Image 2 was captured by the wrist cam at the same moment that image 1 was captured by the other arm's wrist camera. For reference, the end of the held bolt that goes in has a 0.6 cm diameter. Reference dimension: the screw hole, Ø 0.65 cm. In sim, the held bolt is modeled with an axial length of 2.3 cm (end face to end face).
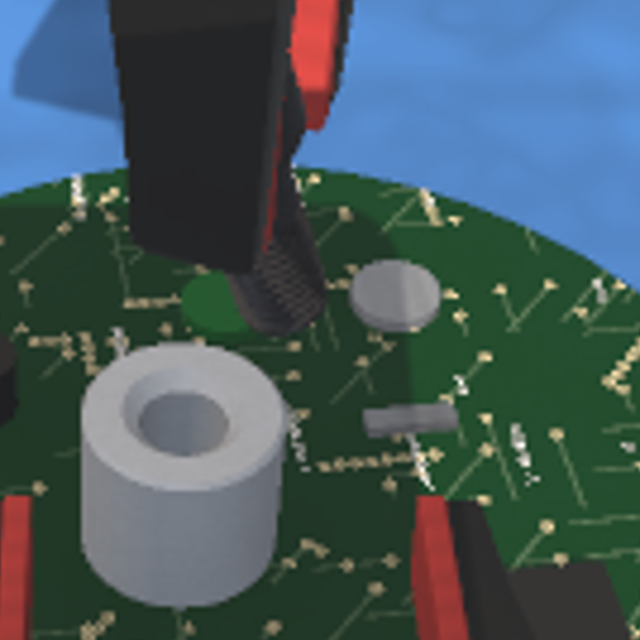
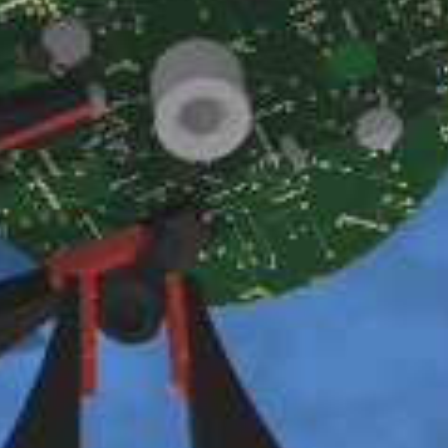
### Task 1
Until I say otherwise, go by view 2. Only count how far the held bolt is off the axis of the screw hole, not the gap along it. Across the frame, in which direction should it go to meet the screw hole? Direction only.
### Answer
right
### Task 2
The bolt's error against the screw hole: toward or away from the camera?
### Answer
Away
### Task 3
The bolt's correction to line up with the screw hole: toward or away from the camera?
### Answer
Toward
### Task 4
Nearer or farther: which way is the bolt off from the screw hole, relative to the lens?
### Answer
Farther
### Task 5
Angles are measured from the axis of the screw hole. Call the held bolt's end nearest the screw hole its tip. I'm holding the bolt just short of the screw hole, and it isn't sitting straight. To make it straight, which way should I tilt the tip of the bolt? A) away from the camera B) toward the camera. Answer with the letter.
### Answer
B
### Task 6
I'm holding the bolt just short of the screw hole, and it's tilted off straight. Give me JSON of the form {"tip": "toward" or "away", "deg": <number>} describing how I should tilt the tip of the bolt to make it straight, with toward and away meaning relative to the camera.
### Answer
{"tip": "toward", "deg": 13}
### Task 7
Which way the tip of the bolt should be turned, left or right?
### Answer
It should be turned to the left.
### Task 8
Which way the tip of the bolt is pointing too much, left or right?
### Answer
It points too much to the right.
